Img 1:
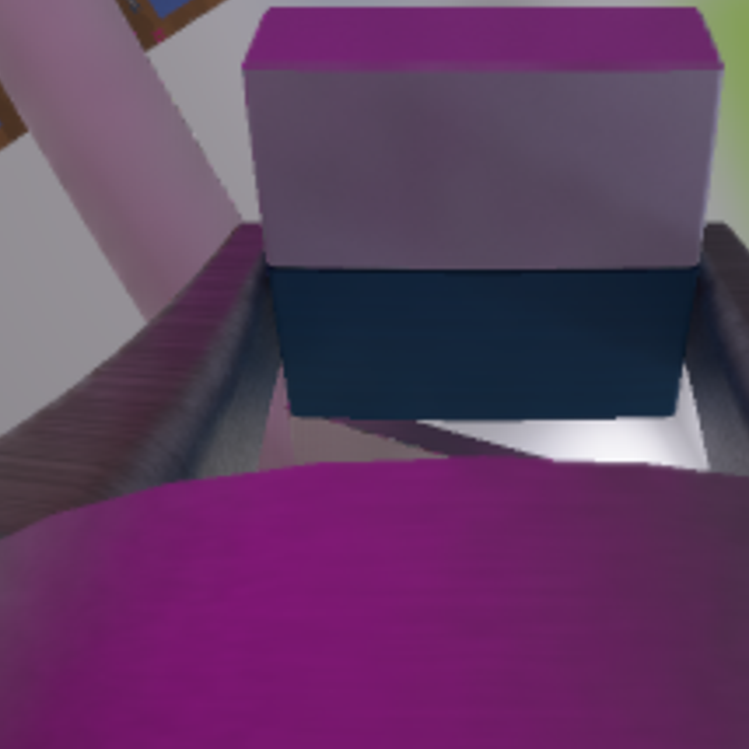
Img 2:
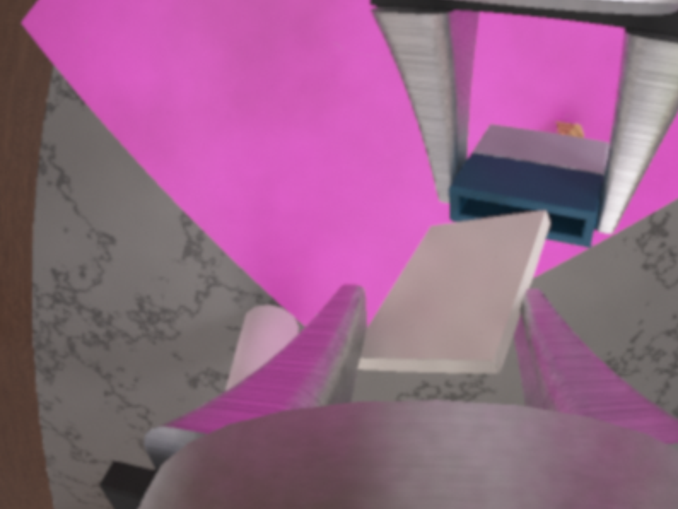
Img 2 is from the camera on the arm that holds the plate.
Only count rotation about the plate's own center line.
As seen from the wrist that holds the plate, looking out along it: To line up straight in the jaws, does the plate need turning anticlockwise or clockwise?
Clockwise
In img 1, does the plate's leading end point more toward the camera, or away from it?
Toward
